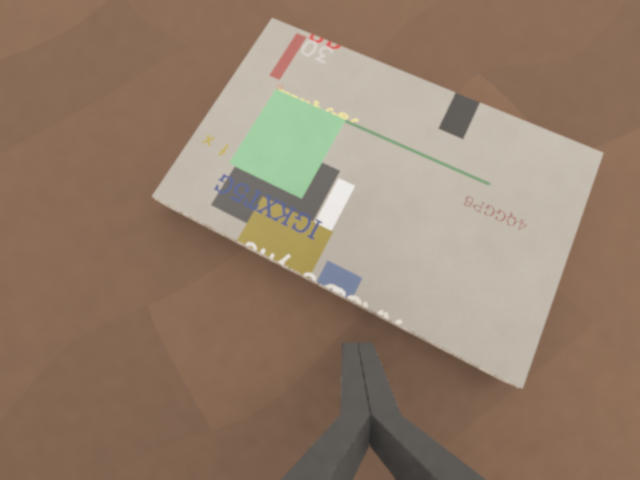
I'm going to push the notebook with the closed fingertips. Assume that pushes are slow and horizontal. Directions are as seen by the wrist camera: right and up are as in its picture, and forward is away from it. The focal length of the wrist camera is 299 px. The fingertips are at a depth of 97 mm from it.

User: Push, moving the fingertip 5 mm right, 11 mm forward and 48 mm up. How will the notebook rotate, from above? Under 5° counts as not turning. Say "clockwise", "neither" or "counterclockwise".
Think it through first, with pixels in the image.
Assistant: The push goes from [357, 355] to [368, 211].
In the image, it goes mostly up.
The center of mass is at [375, 181].
The push's line passes through the center of mass.
Pushing up, through the center of mass, slides it with almost no turn.
Answer: neither

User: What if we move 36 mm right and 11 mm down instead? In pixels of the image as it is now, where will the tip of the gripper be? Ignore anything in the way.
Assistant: [468, 389]
